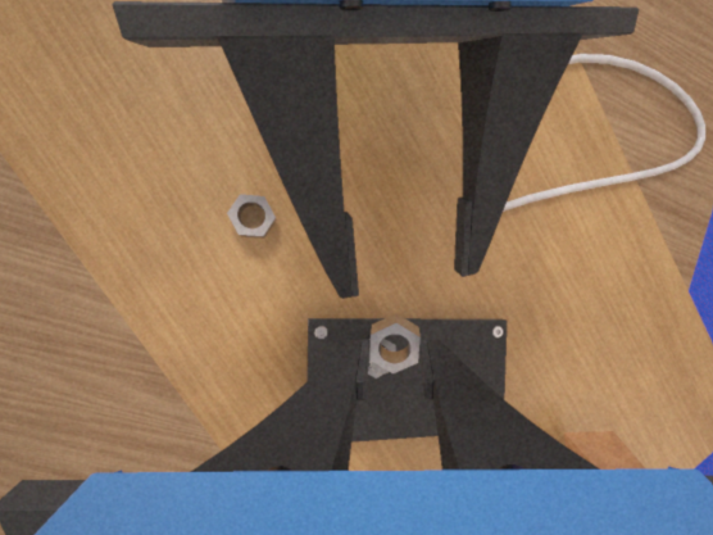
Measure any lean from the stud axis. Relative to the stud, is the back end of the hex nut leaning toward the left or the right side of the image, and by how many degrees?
Toward the left side, 13 degrees

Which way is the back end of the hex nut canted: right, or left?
It's canted left.

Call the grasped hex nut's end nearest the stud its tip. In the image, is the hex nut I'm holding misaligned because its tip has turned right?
Yes

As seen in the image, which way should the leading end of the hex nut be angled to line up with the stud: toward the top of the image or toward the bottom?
bottom

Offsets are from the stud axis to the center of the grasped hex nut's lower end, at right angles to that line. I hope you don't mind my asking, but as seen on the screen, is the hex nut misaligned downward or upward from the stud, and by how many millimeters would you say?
Upward, 11.9 mm

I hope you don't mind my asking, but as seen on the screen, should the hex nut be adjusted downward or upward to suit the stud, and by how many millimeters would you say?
Downward, 11.9 mm
